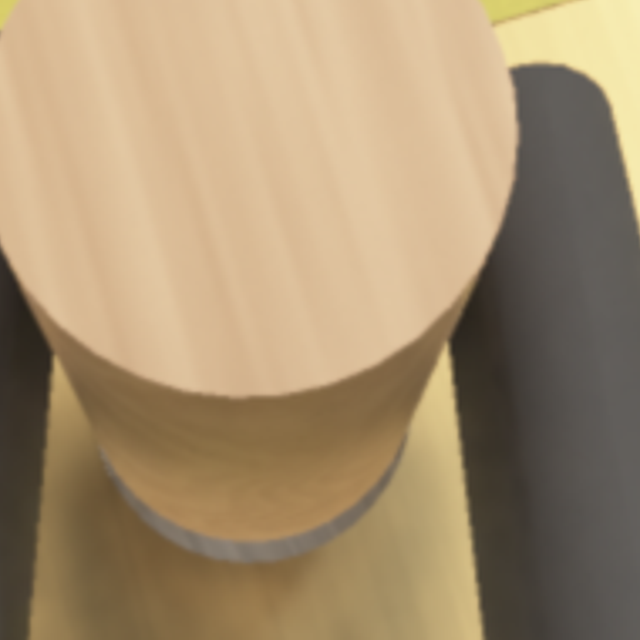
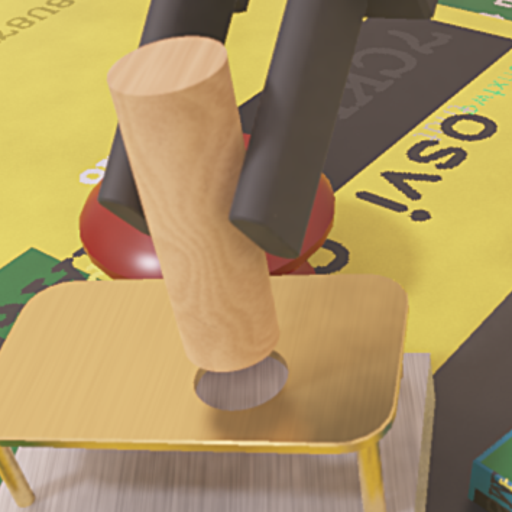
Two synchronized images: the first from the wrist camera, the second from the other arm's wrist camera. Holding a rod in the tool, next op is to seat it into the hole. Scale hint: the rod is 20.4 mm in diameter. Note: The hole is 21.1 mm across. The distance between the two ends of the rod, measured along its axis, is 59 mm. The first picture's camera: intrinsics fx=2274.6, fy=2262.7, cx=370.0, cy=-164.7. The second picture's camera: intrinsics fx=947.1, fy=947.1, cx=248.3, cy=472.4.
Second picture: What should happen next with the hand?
It's lined up and straight, so slide it straight in.
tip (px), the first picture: (252, 370)
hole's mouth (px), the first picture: (253, 396)
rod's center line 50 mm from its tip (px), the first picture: (249, 177)
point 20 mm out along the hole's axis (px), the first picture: (252, 344)
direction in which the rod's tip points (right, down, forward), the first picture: [-0.05, 0.38, 0.92]
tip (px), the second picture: (231, 338)
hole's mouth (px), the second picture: (240, 376)
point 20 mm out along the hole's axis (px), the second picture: (223, 303)
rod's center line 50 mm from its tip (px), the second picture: (178, 114)
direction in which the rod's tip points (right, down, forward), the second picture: [0.17, 0.67, 0.72]
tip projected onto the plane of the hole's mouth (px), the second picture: (240, 376)
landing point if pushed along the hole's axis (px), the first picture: (252, 396)
